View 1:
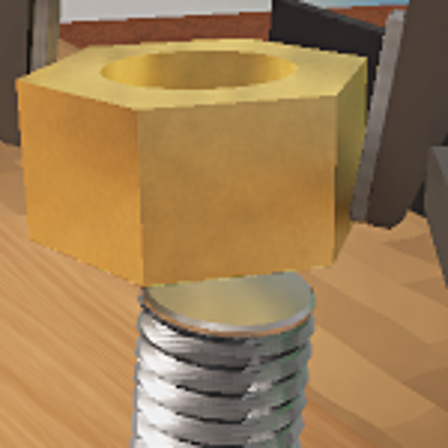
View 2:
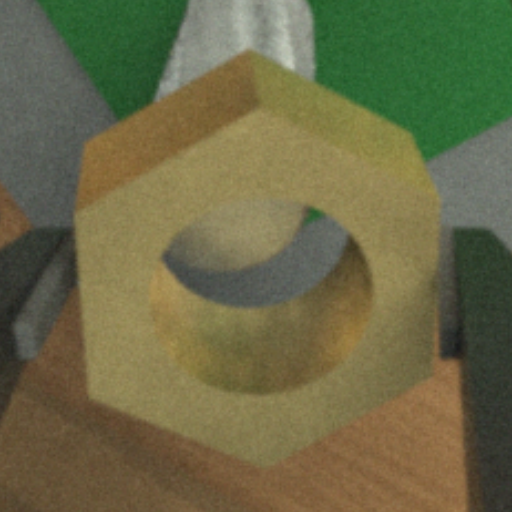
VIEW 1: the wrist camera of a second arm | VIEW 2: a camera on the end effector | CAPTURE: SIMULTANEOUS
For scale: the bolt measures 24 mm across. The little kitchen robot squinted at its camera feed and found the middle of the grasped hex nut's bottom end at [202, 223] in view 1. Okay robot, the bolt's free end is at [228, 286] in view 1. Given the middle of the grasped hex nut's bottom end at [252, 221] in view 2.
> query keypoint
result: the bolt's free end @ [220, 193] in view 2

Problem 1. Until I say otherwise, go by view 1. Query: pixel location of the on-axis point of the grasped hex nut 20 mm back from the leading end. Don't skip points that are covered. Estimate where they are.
[198, 71]
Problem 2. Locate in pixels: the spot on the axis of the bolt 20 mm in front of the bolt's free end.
[241, 141]
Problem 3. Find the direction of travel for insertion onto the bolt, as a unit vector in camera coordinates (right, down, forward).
[-0.08, 0.93, 0.36]
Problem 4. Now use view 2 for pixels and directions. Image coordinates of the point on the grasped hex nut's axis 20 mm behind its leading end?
[262, 298]
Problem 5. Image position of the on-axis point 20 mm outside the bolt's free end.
[209, 261]
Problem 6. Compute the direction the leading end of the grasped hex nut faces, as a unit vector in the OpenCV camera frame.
[-0.16, -0.41, 0.90]
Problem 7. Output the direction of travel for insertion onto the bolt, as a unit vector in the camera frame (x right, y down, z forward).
[-0.06, -0.40, 0.91]
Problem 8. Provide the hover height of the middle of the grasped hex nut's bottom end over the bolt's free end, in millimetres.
7.9 mm
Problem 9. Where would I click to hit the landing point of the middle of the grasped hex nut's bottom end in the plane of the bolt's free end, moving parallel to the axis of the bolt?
[254, 196]
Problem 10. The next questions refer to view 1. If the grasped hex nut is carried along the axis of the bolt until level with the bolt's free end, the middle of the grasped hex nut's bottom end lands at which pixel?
[198, 279]
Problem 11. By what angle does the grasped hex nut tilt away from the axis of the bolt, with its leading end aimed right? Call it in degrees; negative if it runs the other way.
5
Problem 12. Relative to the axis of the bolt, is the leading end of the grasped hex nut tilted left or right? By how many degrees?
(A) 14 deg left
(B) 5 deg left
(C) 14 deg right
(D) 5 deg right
D
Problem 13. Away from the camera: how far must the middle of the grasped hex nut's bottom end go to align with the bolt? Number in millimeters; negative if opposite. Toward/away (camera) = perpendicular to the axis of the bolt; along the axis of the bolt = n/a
-1.4
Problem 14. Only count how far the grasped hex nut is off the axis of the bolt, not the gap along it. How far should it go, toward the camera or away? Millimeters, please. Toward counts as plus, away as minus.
+1.4 mm
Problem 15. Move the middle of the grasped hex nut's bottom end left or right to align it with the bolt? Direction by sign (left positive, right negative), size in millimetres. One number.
-4.1
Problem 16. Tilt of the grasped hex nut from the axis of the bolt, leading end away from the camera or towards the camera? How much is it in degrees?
towards, 2 deg
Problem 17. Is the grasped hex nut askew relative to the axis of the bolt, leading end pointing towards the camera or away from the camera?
towards
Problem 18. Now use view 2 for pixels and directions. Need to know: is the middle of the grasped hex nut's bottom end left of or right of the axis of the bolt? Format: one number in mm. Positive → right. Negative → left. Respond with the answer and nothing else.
4.3
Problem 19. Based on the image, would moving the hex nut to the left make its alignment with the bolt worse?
No
